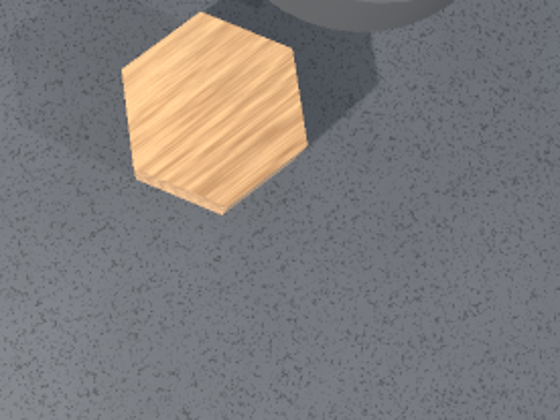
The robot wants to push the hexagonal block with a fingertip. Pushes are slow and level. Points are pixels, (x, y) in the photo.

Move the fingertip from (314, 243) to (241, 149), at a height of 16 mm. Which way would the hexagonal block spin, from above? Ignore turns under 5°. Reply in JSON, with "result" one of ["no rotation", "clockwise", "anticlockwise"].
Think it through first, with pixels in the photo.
In the photo, it goes mostly up.
The center of mass is at (211, 115).
The push's line passes through the center of mass.
Pushing up, through the center of mass, slides it with almost no turn.
Answer: {"result": "no rotation"}
